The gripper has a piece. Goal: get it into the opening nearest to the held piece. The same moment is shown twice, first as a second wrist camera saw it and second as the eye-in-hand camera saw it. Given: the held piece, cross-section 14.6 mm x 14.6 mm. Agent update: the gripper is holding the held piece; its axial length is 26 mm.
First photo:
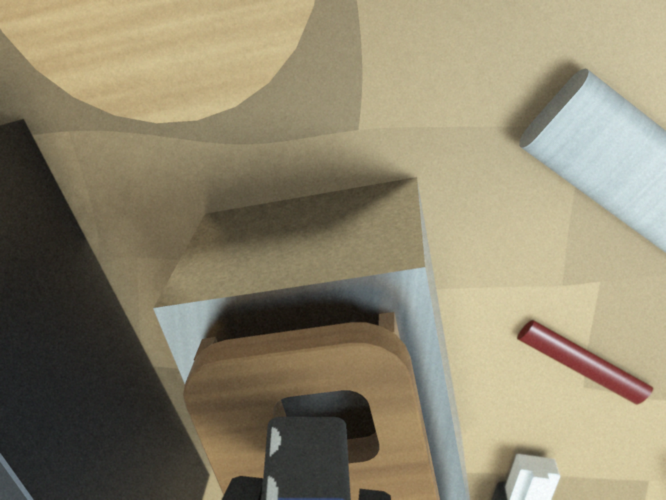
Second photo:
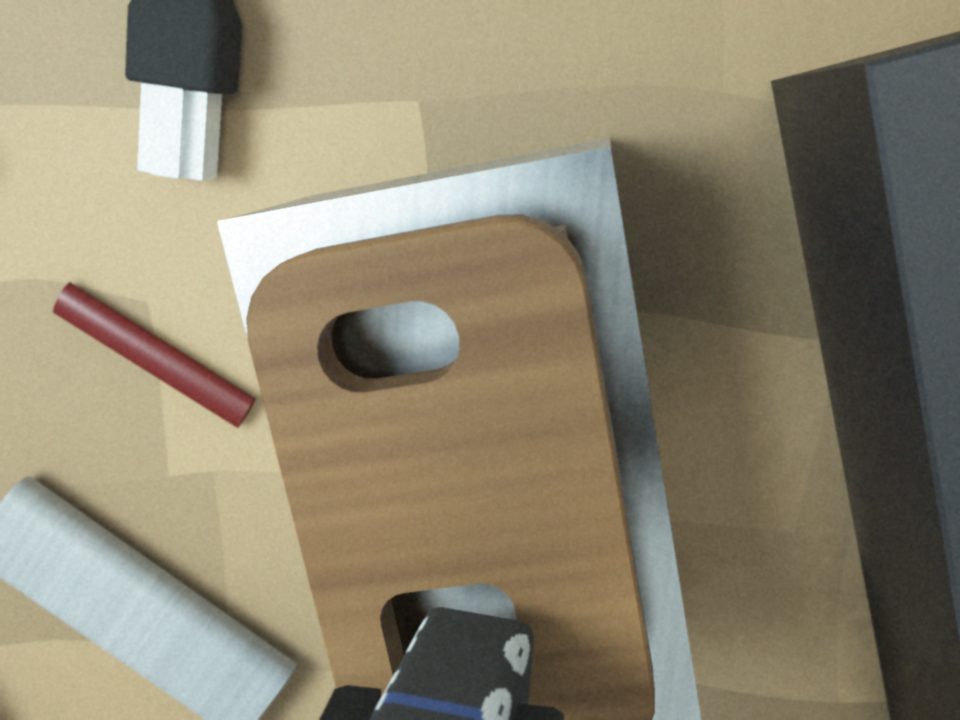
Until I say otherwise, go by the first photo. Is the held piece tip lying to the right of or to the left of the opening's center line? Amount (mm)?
left, 3.5 mm
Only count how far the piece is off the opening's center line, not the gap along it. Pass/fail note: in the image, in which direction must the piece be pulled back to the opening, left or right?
Right
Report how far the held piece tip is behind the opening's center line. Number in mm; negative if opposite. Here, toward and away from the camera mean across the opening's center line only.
1.2
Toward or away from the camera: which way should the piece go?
Toward the camera
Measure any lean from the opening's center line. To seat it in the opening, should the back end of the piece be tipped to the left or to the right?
left
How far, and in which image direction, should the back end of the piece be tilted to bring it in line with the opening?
6° to the left
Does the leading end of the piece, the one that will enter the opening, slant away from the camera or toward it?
away
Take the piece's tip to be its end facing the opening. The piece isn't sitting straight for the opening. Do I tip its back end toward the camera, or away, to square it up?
Away
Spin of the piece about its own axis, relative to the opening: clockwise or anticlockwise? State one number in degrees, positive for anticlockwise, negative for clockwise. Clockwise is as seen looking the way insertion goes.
-15
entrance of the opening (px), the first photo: [326, 430]
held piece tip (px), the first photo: [306, 446]
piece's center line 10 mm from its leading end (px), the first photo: [306, 487]
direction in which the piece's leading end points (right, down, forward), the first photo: [-0.04, -0.46, 0.89]
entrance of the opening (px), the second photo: [454, 650]
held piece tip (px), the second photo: [477, 662]
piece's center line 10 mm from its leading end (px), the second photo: [458, 708]
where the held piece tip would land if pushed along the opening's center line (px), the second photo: [480, 647]
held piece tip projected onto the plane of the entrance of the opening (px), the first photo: [308, 432]
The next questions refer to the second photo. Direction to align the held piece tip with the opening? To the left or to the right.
left
